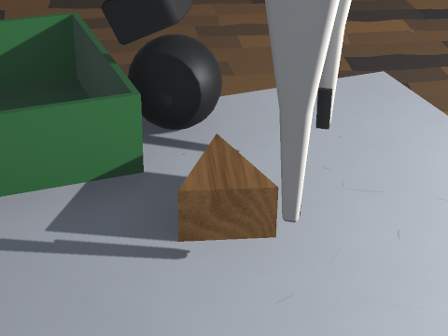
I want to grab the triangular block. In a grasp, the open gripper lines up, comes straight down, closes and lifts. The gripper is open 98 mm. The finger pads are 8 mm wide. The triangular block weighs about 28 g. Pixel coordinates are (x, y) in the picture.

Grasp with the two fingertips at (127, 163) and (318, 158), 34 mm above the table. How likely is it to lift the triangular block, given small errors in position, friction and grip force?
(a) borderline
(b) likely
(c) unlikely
c
